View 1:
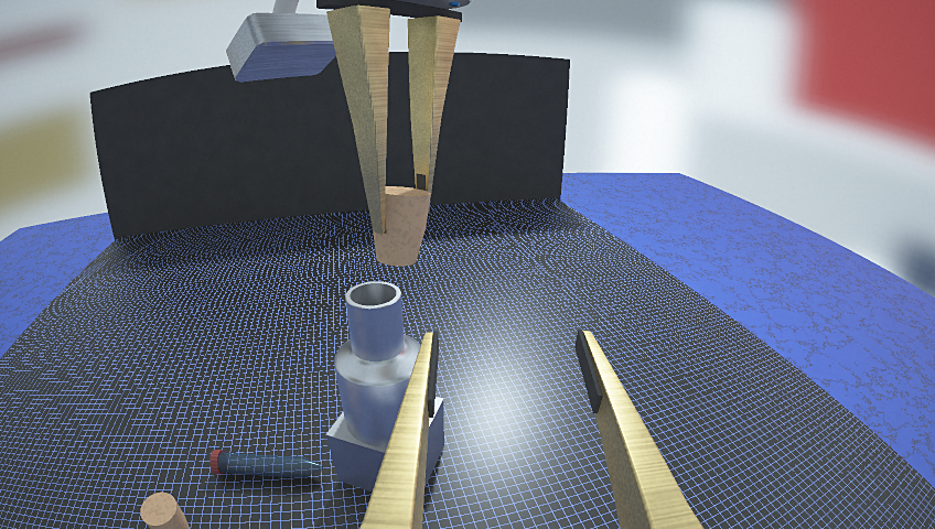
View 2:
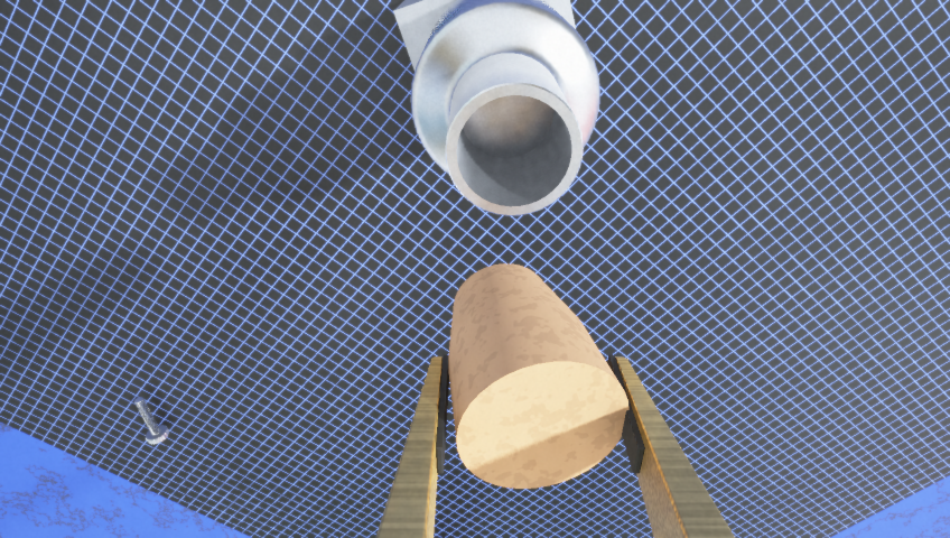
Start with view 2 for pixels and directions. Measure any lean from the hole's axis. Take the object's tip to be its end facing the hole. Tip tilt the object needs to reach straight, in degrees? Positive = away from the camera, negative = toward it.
+2.0°
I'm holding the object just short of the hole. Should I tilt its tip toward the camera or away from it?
Away from the camera.
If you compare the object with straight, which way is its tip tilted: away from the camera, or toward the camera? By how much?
Toward the camera, 2.0 degrees
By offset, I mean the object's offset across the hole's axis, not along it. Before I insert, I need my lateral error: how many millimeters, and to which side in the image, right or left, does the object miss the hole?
7.2 mm, left
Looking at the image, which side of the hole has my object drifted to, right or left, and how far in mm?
Left, 7.2 mm
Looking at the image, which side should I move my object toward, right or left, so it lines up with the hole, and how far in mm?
Right, 7.2 mm
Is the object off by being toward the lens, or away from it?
Away from the lens, 23.8 mm.
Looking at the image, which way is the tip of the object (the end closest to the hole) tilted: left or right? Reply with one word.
left
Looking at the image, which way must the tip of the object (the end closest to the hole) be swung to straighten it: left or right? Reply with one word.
right
